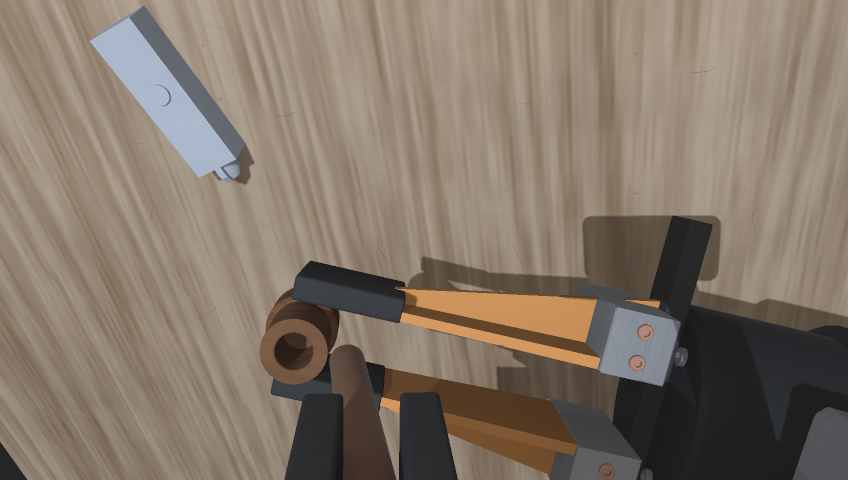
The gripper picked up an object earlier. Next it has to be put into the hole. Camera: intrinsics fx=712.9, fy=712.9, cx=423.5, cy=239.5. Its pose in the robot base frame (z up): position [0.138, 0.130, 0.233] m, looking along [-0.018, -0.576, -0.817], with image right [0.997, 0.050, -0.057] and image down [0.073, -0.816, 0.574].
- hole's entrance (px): (293, 351)
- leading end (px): (347, 361)
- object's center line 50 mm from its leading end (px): (365, 460)
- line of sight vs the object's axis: 20°
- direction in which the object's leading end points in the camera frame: [-0.17, -0.17, 0.97]
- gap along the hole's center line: 2 mm
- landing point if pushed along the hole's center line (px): (347, 358)

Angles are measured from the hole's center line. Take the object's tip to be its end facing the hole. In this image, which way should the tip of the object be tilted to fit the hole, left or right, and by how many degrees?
Right, 6 degrees

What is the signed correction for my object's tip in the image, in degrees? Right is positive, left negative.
6°

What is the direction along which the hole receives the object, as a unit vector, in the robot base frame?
[-0.10, -0.47, -0.88]

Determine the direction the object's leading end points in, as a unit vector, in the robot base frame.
[-0.20, -0.43, -0.88]

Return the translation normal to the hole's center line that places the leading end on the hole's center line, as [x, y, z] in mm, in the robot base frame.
[-12.7, 1.5, 0.7]

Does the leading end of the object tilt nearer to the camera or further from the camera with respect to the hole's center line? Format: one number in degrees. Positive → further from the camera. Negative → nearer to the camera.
-1

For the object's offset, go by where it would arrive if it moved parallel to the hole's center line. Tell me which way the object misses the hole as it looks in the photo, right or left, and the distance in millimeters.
Right, 13 millimeters

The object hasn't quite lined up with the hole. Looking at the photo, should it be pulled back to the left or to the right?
It should be pulled back to the left.
